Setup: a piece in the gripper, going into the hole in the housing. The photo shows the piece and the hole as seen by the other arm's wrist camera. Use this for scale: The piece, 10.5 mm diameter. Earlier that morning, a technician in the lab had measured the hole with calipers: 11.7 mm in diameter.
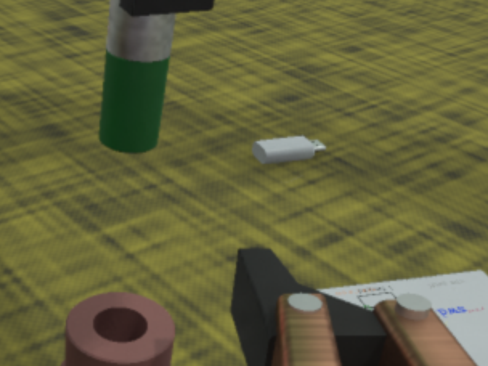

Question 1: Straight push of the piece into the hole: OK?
No. Tilt the piece's tail end 2.6° left, pivoting on its lower end. Move the piece 0.09 cm right and 0.06 cm toward the camera. Then slide it straight in.
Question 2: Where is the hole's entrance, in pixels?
[120, 324]
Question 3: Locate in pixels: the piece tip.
[127, 141]
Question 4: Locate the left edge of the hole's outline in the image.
[92, 322]
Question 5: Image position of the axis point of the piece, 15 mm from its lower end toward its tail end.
[137, 56]
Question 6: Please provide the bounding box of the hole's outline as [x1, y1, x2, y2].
[92, 307, 147, 342]
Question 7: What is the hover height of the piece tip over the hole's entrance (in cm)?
4.15 cm
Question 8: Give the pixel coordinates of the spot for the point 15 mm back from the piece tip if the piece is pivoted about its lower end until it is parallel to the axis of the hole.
[133, 56]
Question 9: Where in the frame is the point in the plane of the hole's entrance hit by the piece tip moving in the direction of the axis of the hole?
[116, 322]
